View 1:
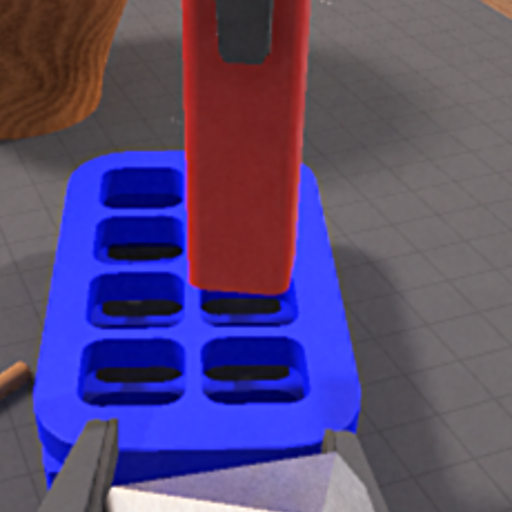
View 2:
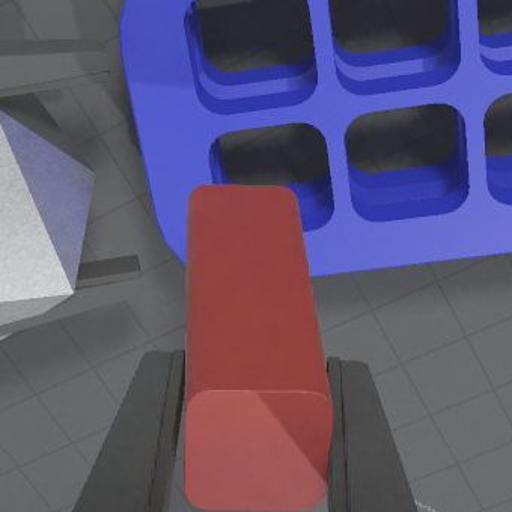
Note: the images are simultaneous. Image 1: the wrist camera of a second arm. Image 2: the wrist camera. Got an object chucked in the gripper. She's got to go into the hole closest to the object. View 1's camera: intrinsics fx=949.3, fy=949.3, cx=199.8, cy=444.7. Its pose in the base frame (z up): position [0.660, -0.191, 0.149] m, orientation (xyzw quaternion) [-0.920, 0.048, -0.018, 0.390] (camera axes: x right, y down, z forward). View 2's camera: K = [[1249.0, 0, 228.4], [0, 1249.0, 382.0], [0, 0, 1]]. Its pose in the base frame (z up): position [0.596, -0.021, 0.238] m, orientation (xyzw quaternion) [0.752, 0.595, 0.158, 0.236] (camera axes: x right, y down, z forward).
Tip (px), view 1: (242, 267)
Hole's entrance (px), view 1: (254, 368)
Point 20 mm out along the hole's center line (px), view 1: (258, 286)
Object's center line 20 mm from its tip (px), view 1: (245, 159)
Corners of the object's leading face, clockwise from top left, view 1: (202, 239), (297, 246), (287, 296), (184, 288)
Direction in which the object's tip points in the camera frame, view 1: [0.01, 0.76, 0.64]
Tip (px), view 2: (241, 235)
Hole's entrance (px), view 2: (271, 182)
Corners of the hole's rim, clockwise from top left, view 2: (203, 135), (323, 118), (337, 227), (223, 242)
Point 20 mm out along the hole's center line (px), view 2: (270, 230)
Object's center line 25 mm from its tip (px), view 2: (246, 308)
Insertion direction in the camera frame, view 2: [0.04, -0.54, 0.84]
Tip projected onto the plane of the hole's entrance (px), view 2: (246, 169)
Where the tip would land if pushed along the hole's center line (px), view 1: (239, 382)
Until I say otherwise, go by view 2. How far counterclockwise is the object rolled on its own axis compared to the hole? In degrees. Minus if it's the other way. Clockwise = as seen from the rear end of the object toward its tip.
-11.0
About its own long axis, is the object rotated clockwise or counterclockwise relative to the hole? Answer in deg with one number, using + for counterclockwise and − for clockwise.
-11.0
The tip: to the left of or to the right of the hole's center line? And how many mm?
4.7 mm left
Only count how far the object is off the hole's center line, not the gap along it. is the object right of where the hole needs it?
no
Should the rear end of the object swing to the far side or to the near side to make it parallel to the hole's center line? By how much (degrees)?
1.1 degrees to the far side
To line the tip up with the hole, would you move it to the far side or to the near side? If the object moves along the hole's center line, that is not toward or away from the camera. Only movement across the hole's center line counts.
Far side
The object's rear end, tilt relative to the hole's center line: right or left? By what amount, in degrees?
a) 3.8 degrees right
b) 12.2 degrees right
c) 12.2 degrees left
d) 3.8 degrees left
a
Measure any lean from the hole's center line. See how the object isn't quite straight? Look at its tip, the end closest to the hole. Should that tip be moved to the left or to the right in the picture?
Right
